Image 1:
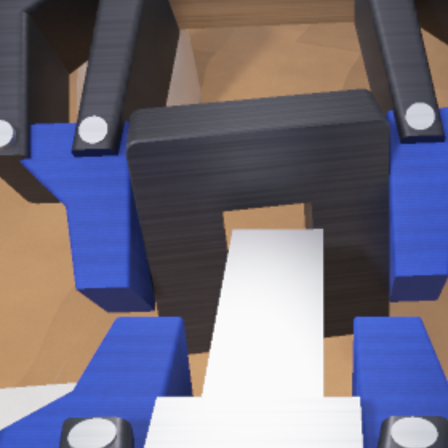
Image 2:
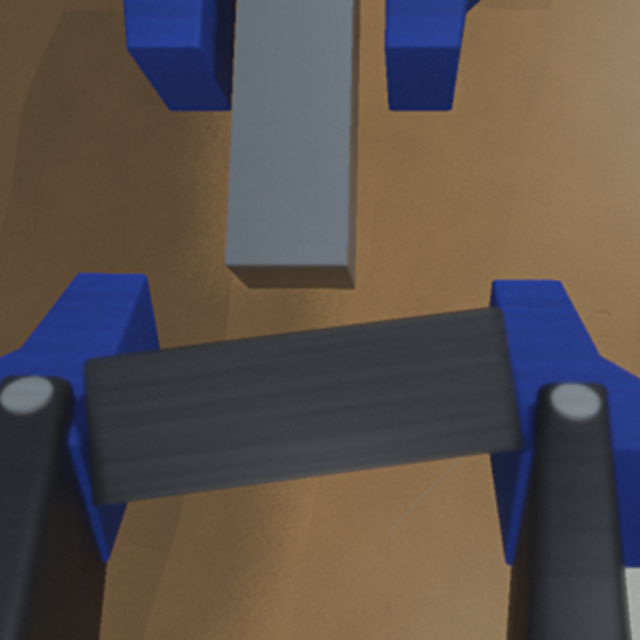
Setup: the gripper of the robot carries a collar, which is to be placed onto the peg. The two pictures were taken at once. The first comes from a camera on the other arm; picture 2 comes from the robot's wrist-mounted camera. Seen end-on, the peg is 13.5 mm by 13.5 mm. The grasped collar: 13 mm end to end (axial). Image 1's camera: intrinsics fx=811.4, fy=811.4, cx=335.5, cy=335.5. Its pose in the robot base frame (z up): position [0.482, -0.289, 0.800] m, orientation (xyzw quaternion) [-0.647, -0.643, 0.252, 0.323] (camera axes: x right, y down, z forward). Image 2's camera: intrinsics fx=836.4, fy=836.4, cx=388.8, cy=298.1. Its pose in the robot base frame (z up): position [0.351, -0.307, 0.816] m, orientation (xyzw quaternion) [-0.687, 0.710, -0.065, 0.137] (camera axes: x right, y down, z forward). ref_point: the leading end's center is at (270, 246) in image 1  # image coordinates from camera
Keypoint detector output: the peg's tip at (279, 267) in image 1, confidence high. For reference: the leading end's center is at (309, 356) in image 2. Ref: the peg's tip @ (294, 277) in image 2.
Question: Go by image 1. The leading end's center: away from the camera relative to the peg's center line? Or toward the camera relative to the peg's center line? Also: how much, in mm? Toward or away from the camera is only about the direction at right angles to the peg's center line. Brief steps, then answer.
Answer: Image 1: leading end at (270, 246), peg at (279, 267)
Image 2: leading end at (309, 356), peg at (294, 277)
Let g be the gap along the axis, d the offset away from image 1's camera, and s the offset to the right in image 1
s ≈ -1.7 mm
In image 1 it looks 3.4 mm out along the axis: 0.52 g - 0.85 d - 0.01 s = 3.4
In image 2 it looks 9.1 mm out along the axis: 0.98 g + 0.2 d + 0.05 s = 9.1
Solving: g = 9.1 mm, d = 1.6 mm
=> 1.6 mm away
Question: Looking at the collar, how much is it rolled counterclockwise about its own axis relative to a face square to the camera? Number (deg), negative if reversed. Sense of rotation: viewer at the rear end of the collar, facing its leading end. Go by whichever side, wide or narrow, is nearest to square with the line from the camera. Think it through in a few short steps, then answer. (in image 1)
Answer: Across its leading end, its midline runs from (146, 260) to (390, 233)
Square to the camera, that would run from (148, 268) to (390, 225)
So it's rolled about 4° counterclockwise
=> 4
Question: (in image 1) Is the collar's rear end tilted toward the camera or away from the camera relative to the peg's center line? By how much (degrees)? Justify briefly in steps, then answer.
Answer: Leading end at (270, 246)
10 mm back along its center line: (265, 218)
If it were straight, that would be at (273, 217)
The difference has a component of 1.3 px away from the camera
At about 5.09 px/mm, that's 1.3 / 5.09 = 0.3 mm
Its rear end leans asin(0.3 / 10) = 2° that way, so its leading end points toward the camera
=> 2° away
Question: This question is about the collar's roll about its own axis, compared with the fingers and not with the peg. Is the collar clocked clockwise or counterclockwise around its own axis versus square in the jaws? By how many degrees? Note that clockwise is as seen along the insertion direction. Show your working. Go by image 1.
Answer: Across its leading end, its midline runs from (146, 260) to (390, 233)
Square in the fingers, that would run from (146, 260) to (390, 233)
So it's rolled about 0°
=> 0°
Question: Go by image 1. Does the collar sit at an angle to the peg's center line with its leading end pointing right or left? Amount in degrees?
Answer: 8° right
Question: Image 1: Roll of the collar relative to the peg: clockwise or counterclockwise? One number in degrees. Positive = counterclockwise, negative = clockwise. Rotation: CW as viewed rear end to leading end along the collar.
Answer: -3
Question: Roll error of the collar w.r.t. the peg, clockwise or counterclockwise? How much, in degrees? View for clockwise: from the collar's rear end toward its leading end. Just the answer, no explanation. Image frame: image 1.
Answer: 3° clockwise
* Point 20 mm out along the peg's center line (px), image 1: (284, 207)
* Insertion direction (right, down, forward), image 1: [0.01, 0.59, -0.81]
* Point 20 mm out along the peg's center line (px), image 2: (288, 450)
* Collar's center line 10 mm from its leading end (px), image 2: (319, 441)
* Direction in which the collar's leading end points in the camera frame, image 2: [-0.13, -0.98, 0.18]
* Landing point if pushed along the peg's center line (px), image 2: (311, 280)
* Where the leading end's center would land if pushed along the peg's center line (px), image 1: (267, 275)
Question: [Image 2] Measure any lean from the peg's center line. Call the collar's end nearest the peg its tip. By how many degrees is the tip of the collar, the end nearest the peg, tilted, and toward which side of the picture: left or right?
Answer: 8° to the left
